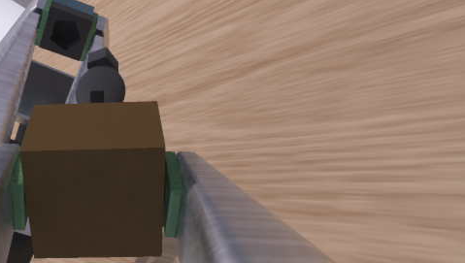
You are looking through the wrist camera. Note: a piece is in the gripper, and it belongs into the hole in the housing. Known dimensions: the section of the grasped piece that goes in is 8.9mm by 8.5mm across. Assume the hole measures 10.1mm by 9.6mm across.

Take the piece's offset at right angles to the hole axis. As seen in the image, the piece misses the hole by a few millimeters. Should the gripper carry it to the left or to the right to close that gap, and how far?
To the left, 11.8 mm
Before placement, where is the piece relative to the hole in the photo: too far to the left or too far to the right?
It's too far to the right.
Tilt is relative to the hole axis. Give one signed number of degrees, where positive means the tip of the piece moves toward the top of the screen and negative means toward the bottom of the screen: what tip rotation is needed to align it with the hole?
-2
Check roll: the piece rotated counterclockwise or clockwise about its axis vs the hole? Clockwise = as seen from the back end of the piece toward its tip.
counterclockwise
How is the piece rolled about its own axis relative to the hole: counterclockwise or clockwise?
counterclockwise
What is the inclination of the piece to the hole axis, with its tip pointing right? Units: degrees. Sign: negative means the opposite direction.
1
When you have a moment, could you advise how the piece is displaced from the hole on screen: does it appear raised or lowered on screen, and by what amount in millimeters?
Lowered, 2.8 mm
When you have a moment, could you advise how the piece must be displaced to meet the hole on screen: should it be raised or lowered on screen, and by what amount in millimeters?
Raised, 2.8 mm
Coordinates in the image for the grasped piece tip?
(102, 61)
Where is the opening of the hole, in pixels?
(65, 34)
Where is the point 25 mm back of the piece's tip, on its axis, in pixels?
(100, 94)
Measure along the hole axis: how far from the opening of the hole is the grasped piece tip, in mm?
Can't tell exactly when looking along the axis: probably 6 to 25 mm. A side view would settle it.
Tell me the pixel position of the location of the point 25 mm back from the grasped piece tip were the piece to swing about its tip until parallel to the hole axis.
(101, 91)
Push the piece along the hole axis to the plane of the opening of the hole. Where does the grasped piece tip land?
(102, 43)
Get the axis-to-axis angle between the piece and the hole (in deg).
2
